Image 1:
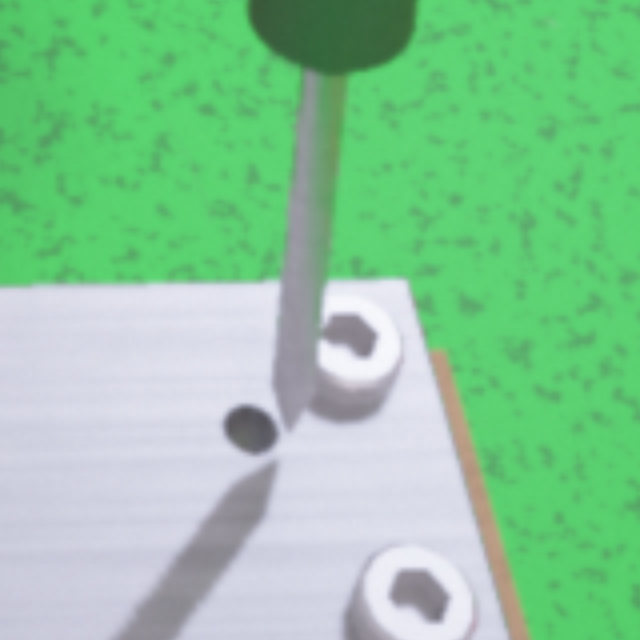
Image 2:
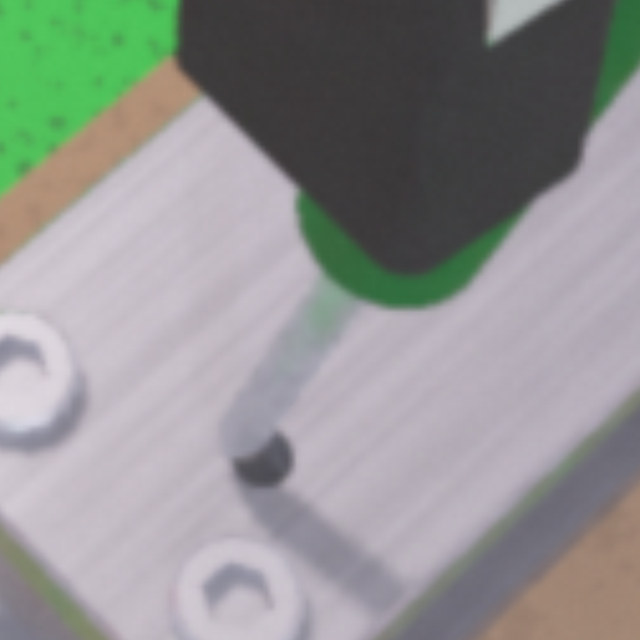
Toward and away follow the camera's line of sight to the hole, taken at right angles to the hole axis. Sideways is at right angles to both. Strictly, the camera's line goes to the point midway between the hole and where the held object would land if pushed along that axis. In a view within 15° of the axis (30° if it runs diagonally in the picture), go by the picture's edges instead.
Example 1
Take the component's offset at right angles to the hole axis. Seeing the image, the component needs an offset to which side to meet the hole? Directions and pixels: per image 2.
The right
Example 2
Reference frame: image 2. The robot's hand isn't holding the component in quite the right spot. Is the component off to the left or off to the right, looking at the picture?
It's off to the left.
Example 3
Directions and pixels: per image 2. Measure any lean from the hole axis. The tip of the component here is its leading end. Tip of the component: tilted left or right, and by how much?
Left by 10°
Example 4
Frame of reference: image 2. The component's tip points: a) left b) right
a
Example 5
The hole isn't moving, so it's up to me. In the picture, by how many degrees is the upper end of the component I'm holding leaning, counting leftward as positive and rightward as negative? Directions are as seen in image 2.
-10°
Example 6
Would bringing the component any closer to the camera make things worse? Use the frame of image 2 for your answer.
Yes
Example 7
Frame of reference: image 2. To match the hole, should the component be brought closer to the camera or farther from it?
Farther
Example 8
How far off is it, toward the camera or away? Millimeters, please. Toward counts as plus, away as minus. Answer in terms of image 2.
+0.8 mm
